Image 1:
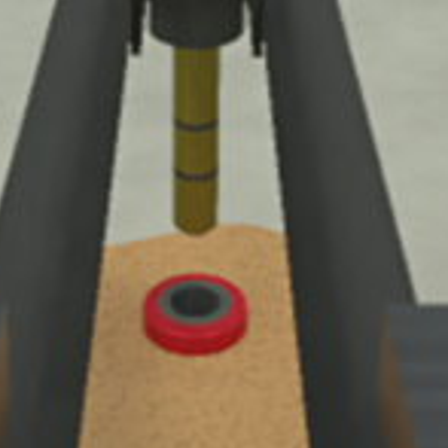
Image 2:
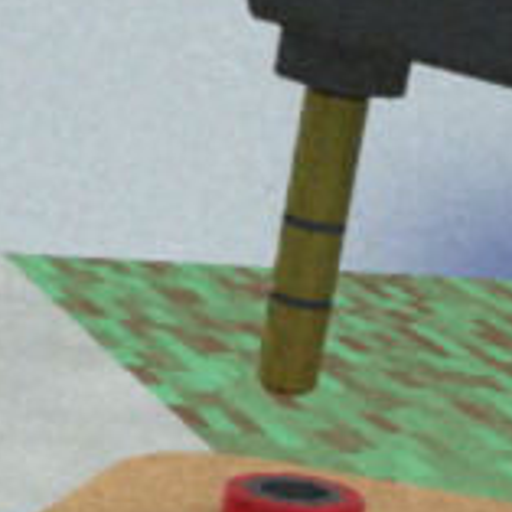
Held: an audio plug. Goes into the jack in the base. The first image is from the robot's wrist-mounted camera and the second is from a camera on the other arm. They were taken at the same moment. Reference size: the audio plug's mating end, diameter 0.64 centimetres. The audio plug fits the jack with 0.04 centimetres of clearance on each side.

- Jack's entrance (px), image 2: x=294, y=490

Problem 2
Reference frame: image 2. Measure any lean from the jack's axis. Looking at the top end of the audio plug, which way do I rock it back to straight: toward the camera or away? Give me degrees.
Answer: Away from the camera, 2°

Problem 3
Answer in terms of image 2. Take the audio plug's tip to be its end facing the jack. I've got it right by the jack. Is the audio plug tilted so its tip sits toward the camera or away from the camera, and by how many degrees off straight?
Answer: Tip away from the camera, 2°
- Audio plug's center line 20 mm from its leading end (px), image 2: x=320, y=189
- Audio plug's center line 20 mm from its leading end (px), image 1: x=196, y=95
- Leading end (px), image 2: x=284, y=390
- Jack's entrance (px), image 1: x=195, y=301
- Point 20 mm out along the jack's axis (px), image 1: x=195, y=167
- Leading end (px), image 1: x=195, y=226
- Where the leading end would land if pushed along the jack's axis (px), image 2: x=273, y=484
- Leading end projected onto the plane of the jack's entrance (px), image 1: x=195, y=290

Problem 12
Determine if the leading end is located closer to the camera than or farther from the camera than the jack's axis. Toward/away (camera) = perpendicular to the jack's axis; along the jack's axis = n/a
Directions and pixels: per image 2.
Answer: Farther

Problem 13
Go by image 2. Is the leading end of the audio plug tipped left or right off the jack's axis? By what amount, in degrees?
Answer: 4° left

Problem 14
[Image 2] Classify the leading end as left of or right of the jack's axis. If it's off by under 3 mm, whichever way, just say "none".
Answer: none

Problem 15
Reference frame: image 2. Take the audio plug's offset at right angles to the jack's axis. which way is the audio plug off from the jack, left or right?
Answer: left
